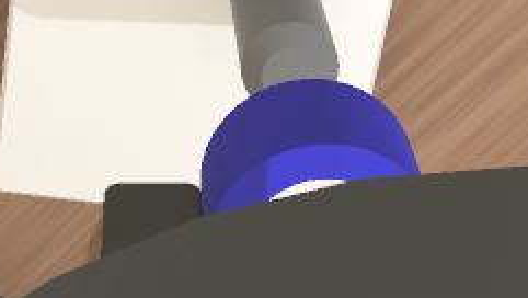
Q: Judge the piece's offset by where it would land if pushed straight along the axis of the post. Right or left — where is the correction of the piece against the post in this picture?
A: Right
